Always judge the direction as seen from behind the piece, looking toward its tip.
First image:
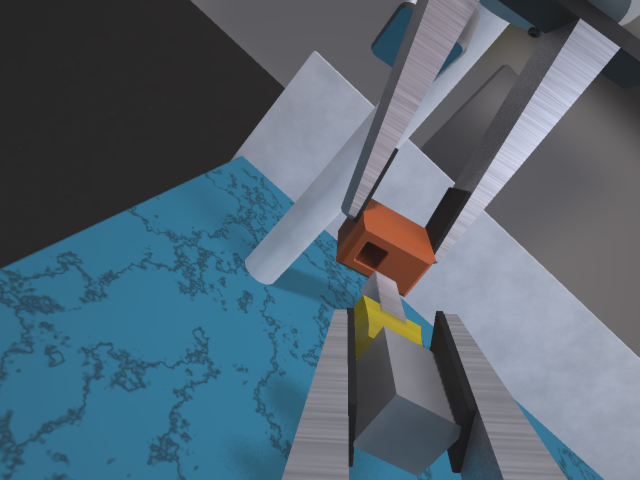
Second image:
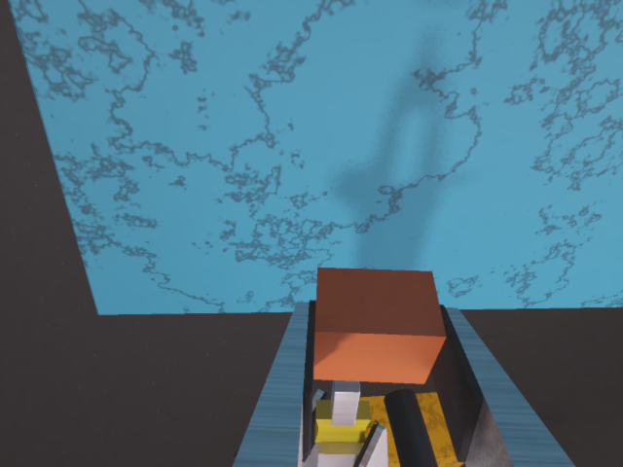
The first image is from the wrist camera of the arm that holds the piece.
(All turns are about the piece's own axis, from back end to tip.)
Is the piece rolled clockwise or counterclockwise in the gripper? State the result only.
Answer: Clockwise
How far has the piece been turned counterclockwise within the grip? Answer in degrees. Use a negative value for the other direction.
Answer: -30
